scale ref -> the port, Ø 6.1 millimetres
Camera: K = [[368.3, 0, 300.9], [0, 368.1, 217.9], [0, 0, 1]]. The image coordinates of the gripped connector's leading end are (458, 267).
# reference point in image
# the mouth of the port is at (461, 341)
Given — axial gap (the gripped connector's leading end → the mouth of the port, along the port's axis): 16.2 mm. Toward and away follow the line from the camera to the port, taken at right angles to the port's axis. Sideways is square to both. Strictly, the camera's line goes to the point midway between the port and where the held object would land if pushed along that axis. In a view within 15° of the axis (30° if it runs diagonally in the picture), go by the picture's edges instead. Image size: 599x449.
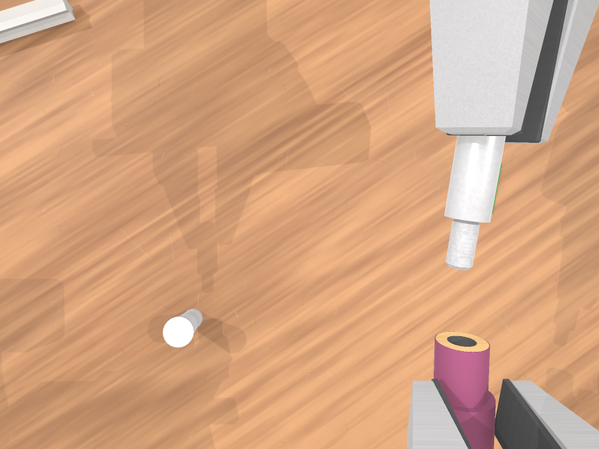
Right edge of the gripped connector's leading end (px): (467, 269)
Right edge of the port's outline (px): (476, 343)
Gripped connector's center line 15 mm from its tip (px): (469, 200)
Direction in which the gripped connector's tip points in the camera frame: [-0.10, 0.98, 0.14]
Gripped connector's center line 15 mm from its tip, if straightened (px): (460, 199)
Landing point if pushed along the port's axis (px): (455, 339)
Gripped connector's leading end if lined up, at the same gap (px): (464, 268)
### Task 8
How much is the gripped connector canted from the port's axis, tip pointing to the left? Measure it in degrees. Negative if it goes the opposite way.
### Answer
+7
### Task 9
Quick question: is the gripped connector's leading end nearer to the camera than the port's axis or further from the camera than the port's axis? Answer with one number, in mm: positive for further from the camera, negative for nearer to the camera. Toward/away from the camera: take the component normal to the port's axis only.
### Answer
+0.6
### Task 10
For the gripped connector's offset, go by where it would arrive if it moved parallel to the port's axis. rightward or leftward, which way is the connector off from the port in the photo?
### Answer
leftward
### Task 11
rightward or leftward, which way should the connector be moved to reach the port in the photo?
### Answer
rightward
